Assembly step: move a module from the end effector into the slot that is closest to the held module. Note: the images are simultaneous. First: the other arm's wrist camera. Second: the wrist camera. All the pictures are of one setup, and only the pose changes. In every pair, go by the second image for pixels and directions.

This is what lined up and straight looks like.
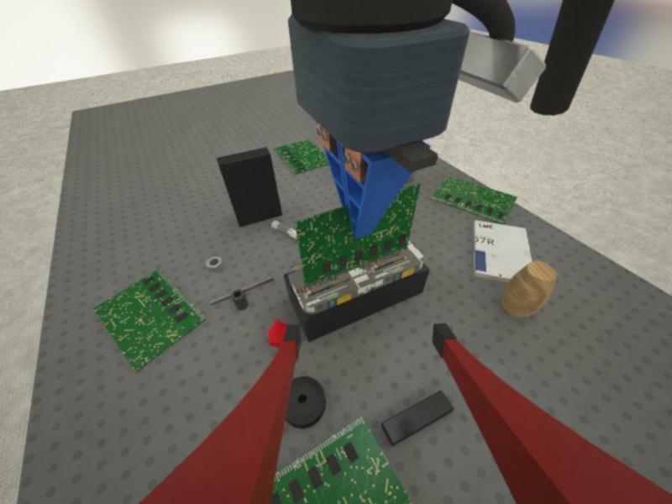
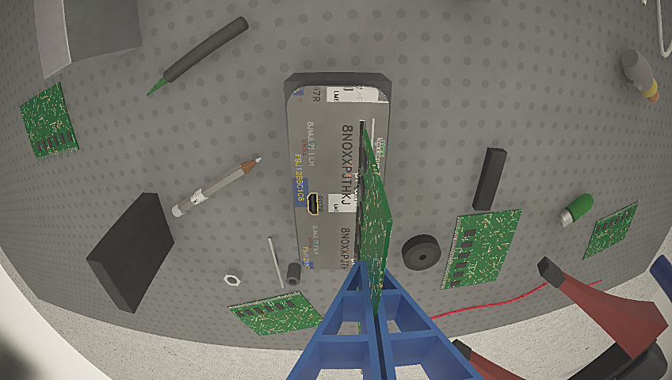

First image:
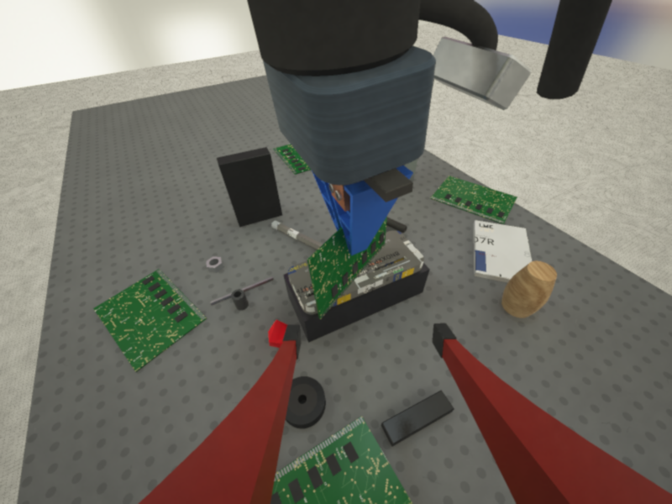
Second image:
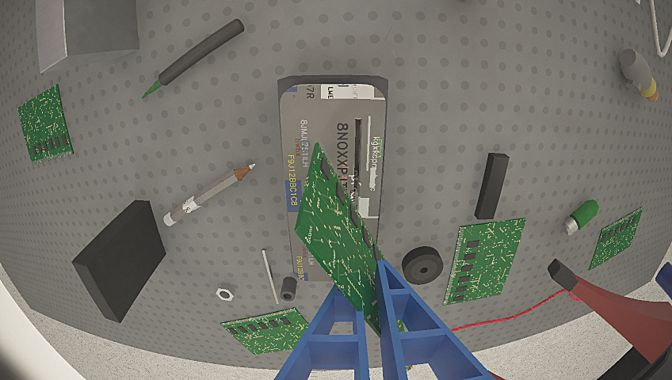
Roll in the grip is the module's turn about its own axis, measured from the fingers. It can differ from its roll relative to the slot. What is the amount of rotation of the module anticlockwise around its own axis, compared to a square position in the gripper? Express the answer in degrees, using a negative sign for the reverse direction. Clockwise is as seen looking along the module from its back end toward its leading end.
27.8
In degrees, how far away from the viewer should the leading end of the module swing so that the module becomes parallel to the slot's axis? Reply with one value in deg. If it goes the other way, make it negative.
2.2
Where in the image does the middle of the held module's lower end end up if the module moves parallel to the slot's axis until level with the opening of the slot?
[360, 216]
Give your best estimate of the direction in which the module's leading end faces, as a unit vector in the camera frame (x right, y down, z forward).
[0.01, -0.48, 0.88]
